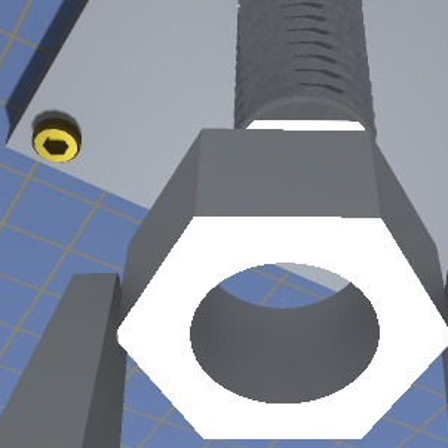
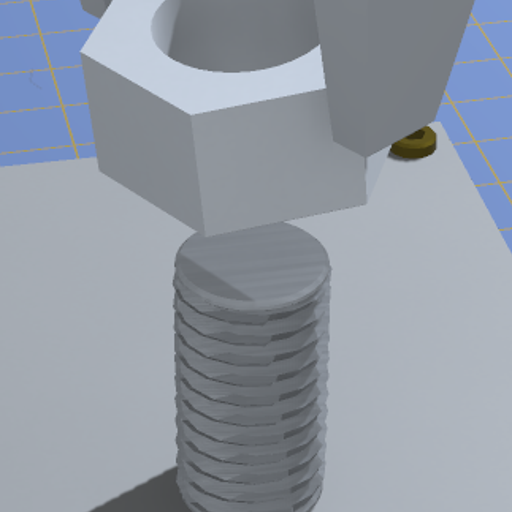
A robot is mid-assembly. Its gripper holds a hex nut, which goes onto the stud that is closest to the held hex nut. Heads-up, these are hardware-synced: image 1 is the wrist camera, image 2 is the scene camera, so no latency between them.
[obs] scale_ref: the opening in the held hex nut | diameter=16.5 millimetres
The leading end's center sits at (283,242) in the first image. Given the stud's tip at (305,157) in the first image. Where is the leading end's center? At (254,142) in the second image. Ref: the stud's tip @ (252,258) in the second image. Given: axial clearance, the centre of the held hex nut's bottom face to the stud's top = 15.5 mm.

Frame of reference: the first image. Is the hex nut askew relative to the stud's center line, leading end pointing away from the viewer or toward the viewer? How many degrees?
7° away
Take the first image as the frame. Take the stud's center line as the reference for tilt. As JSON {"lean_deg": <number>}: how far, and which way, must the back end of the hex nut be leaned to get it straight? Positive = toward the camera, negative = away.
{"lean_deg": -7}
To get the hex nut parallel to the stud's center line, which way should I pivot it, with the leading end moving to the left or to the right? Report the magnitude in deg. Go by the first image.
0°
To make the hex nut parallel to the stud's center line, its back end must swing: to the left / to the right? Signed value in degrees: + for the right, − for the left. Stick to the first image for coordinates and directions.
0
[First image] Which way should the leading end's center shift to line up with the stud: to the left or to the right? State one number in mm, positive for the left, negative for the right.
-2
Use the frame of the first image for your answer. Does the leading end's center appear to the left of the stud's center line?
Yes
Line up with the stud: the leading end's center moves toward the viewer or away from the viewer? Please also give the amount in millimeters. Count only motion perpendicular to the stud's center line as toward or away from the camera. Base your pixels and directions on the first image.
2 mm away
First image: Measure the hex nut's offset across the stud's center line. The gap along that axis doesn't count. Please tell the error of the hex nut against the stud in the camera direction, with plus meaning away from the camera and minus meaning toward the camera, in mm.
-2 mm
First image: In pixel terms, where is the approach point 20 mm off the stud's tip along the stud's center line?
(309,291)
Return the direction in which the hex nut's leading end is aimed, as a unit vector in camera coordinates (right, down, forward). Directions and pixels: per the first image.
[-0.03, -0.64, 0.77]
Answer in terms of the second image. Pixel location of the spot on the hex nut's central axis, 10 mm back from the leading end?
(245,53)
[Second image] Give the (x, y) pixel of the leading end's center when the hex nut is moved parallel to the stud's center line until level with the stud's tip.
(254,277)
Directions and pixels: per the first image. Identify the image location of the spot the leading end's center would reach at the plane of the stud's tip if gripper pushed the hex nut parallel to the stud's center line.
(282,141)
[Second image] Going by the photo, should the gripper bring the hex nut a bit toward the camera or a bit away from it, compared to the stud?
A bit away from the camera, 3 mm.
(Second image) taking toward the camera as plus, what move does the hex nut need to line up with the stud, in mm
-3 mm
